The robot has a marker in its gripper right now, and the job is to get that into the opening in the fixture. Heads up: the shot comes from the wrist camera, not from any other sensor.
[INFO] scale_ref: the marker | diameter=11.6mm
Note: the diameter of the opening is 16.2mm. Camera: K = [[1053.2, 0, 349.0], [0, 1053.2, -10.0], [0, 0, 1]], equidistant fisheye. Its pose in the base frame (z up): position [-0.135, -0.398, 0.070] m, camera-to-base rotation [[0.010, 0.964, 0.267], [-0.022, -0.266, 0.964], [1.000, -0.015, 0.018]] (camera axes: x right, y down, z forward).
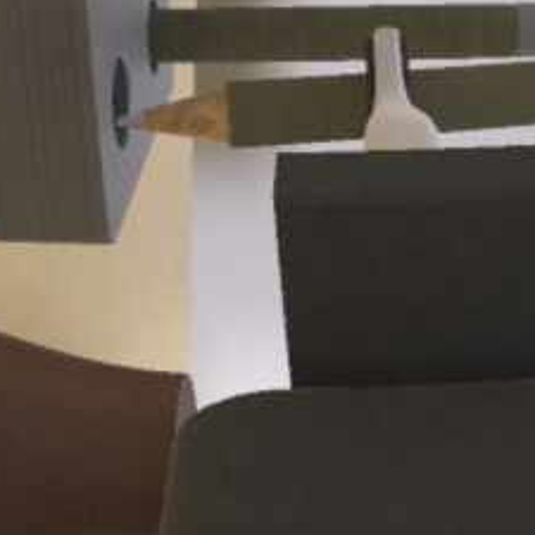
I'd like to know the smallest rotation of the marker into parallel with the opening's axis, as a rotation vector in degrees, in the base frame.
[7, 0, 0]
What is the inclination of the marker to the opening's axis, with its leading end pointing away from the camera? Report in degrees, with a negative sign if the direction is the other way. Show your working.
If it were straight, the marker would be seen about 78° from end-on
It's seen about 85° from end-on
Its back end leans 85 - 78 = 7° away from the camera, so its leading end points toward the camera
Answer: -7
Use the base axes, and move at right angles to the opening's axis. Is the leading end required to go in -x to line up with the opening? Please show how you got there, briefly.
Move down in the image ≈ -3.5 mm, along [0.93, -0.37, 0.00]
Move away from the camera ≈ 6.1 mm, along [0.37, 0.93, 0.00]
x: -3.5 × 0.93 + 6.1 × 0.37 = -1.0 mm
Answer: yes
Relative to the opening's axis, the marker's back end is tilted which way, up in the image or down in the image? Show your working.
Leading end at (116, 121)
50 mm back along its center line: (404, 103)
If it were straight, that would be at (409, 118)
The difference has a component of 15.3 px up in the image
At about 5.8 px/mm, that's 15.3 / 5.8 = 2.6 mm
Its back end leans asin(2.6 / 50) = 3° that way, so its leading end points down in the image
Answer: up
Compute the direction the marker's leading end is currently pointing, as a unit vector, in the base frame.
[0.01, -0.12, -0.99]
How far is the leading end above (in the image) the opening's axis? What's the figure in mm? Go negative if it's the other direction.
-3.5
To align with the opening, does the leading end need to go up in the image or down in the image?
up
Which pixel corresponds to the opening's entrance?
(122, 101)
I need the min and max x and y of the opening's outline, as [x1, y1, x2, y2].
[112, 55, 130, 147]
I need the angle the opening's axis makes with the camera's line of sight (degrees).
79°
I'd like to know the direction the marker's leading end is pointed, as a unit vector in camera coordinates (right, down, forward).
[-0.99, 0.06, -0.14]
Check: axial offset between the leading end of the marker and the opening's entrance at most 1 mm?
yes
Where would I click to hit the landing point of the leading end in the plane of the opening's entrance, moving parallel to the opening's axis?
(115, 121)
